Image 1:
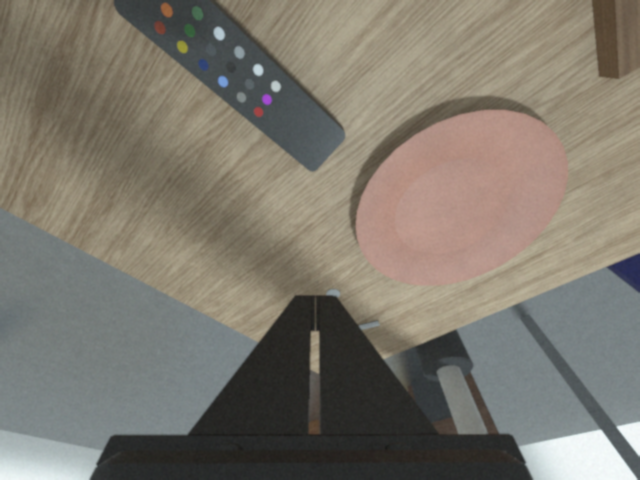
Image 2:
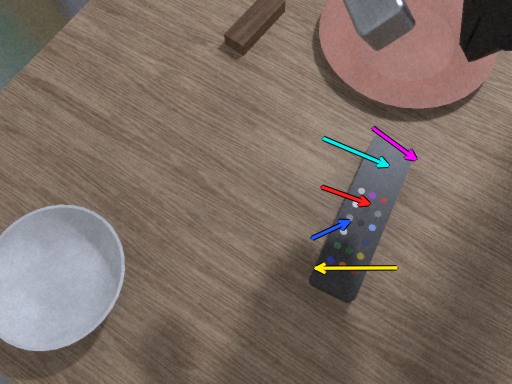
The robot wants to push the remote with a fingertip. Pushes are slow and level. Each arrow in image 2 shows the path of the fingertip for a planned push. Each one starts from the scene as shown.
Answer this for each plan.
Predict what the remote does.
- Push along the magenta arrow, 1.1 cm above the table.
It slides, and turns clockwise by about 25° (seen from above).
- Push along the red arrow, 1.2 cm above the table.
It slides, and turns clockwise by about 15° (seen from above).
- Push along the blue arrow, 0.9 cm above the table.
It slides, and turns counterclockwise by about 15° (seen from above).
